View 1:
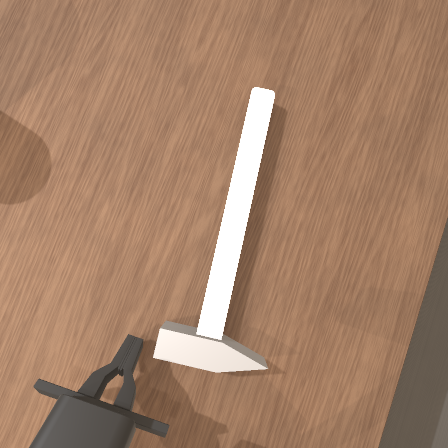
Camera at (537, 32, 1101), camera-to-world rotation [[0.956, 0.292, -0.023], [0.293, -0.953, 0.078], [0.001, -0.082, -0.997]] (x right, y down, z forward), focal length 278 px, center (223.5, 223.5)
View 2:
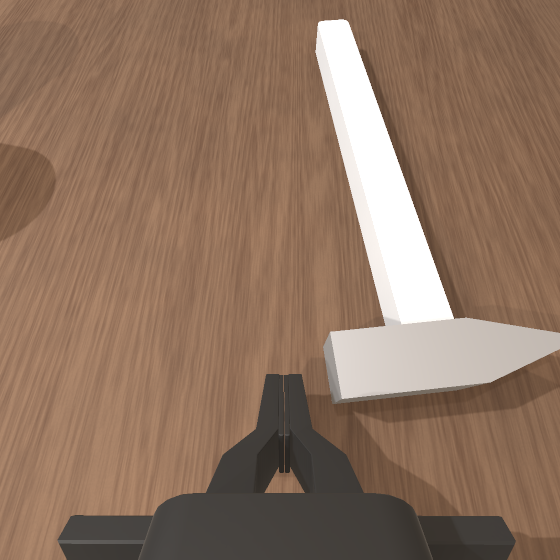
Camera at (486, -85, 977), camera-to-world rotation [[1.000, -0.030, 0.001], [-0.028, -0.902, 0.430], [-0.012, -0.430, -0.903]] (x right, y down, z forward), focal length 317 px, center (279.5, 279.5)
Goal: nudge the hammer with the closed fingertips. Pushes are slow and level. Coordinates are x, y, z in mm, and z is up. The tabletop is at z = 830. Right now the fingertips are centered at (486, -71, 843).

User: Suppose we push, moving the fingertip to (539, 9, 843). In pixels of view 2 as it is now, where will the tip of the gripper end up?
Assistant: (381, 223)

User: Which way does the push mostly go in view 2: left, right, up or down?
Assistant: up

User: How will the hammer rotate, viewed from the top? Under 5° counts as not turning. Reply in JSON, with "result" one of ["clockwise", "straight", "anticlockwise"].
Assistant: {"result": "clockwise"}

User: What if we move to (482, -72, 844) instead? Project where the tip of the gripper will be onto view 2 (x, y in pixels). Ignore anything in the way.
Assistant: (273, 394)

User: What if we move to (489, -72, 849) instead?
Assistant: (290, 391)
